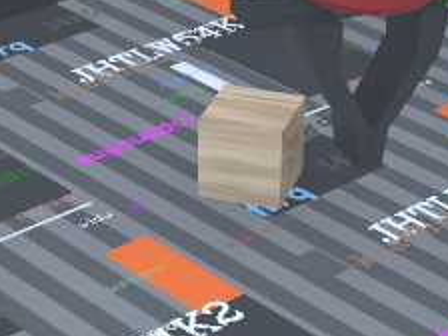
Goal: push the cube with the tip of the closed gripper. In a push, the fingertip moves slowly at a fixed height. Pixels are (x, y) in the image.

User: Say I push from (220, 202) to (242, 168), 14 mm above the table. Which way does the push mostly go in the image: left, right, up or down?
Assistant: up

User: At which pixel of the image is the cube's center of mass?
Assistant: (251, 145)

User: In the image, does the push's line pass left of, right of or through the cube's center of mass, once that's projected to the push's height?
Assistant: Through it

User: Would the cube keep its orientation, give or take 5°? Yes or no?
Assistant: Yes
